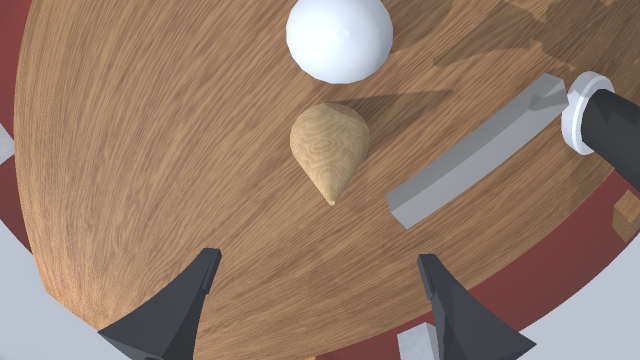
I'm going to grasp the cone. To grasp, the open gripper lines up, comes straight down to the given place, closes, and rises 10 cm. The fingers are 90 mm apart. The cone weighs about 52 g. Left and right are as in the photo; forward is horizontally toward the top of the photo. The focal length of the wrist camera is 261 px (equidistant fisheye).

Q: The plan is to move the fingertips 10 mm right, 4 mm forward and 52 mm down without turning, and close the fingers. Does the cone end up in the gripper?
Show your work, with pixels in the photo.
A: Open fingertips: (261, 182) and (410, 186)
Their height above the table: 61 mm
Way in: clear.
The fingers overlap it by 18 mm from their tips.
Width at the pads: 16 mm
Once gripped, the pads press on it about 20° from head-on.
Weight: about 52 g
Center of mass: (330, 153), 0 mm horizontally from the middle of where it's gripped
The pads can hold that.
Answer: Yes.
